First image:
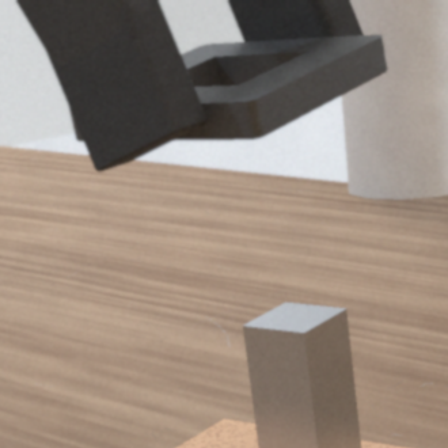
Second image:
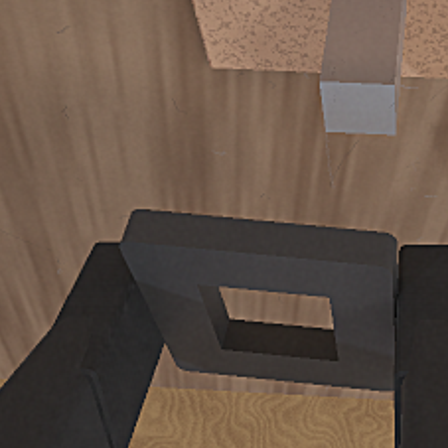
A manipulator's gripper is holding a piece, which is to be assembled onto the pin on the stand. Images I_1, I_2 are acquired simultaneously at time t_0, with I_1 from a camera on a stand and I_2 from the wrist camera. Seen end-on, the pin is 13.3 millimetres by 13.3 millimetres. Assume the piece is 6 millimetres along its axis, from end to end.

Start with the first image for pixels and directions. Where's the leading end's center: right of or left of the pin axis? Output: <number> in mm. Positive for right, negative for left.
-6.1
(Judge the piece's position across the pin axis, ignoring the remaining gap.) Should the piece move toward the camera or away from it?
away
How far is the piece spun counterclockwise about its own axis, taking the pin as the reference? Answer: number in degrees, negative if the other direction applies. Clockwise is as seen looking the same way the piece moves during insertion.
0.2
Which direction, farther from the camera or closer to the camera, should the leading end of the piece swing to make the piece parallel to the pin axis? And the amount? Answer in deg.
Closer, 1.4 degrees
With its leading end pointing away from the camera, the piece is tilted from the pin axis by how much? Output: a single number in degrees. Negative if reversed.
1.4
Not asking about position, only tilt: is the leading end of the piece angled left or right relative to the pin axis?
Right
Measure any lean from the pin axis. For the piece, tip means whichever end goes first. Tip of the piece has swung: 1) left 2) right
2
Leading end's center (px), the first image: x=232, y=106
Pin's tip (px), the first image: x=294, y=317
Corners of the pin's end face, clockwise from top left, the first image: x=242, y=325, x=285, y=302, x=346, y=308, x=304, y=332
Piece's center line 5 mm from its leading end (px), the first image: x=227, y=76
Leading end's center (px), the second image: x=279, y=293
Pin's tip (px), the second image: x=358, y=109
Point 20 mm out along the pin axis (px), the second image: x=348, y=197
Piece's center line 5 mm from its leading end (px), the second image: x=273, y=319
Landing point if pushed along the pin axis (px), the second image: x=308, y=104
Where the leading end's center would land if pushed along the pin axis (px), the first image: x=261, y=333
